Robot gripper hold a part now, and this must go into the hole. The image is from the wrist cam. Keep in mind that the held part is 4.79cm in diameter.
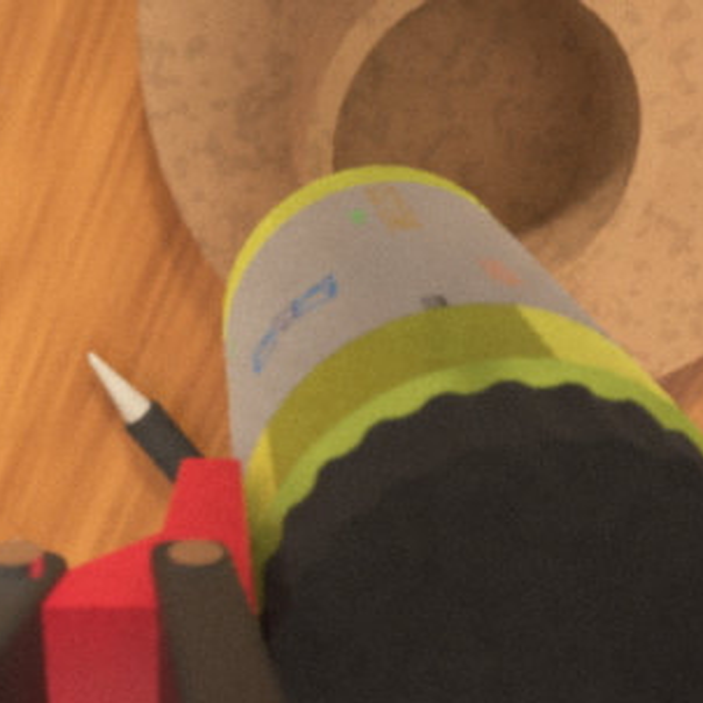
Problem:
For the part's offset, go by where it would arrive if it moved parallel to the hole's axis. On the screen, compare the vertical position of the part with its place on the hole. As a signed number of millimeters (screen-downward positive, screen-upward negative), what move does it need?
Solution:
-20 mm

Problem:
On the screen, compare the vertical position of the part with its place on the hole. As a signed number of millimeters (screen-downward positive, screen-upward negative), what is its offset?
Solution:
+20 mm

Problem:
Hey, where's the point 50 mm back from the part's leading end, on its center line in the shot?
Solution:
[423, 437]

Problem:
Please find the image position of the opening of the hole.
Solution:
[485, 149]

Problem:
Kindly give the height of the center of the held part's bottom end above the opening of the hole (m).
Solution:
0.037 m

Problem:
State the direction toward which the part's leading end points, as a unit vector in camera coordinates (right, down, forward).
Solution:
[0.00, -0.49, 0.87]

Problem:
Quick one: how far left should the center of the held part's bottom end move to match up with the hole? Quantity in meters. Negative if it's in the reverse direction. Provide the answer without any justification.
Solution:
-0.025

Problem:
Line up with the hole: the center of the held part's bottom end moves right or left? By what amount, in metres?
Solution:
right, 0.025 m

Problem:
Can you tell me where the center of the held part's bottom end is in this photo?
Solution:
[369, 315]

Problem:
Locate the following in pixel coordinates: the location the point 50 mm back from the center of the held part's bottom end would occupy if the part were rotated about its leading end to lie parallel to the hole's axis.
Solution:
[424, 434]

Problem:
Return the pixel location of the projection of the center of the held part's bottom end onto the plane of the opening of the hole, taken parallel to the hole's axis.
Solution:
[342, 256]

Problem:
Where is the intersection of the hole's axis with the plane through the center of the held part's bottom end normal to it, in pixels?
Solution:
[539, 191]

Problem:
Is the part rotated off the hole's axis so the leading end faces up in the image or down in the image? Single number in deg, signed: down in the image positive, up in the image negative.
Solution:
0
